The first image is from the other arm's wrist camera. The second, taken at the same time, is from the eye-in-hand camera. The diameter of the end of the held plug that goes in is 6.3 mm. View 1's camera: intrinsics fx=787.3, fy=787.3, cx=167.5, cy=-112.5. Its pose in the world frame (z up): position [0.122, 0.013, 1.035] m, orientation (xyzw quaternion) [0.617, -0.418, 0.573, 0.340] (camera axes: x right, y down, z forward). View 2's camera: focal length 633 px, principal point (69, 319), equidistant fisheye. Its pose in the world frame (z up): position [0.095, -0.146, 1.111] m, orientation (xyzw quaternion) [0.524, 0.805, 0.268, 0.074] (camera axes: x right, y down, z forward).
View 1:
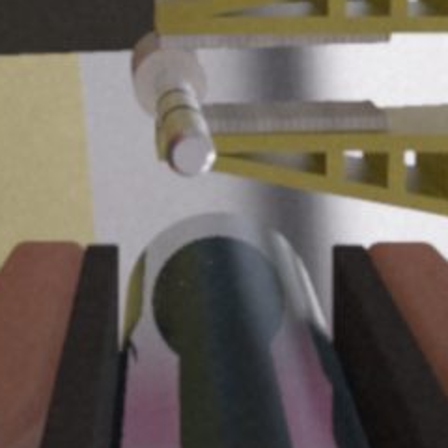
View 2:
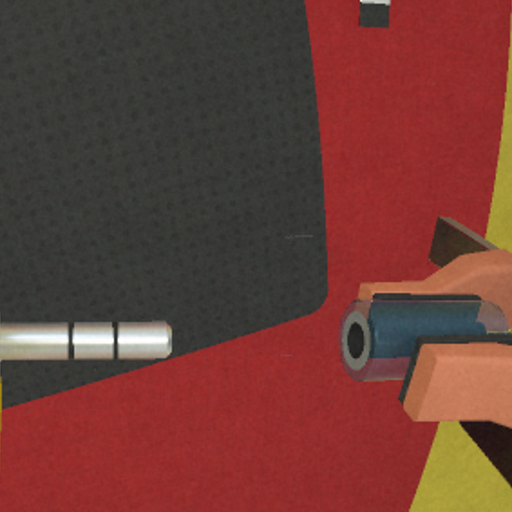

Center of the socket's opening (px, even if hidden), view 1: (218, 302)
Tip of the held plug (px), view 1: (190, 155)
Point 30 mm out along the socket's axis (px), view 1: (202, 170)
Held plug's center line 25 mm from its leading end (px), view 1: (173, 94)
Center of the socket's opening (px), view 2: (355, 340)
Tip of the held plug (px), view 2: (170, 339)
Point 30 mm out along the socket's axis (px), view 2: (202, 343)
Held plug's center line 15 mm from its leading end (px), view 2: (83, 340)
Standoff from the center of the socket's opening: 35.3 mm
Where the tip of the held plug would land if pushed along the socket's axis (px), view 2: (353, 337)
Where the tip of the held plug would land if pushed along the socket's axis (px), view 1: (203, 303)
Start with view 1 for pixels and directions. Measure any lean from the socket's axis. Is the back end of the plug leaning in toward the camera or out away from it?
toward
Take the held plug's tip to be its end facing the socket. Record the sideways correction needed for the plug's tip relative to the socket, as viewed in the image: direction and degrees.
Left, 4°
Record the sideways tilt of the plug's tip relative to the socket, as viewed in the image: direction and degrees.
Right, 4°
